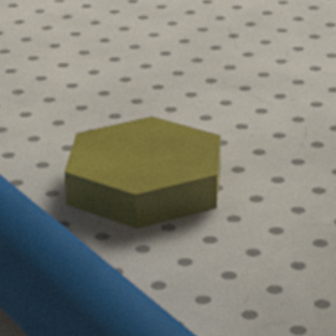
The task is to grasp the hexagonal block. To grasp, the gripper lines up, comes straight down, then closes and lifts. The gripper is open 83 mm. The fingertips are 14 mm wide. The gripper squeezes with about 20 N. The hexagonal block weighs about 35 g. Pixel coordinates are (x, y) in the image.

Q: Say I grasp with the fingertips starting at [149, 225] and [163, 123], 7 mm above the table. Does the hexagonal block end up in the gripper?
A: Yes.
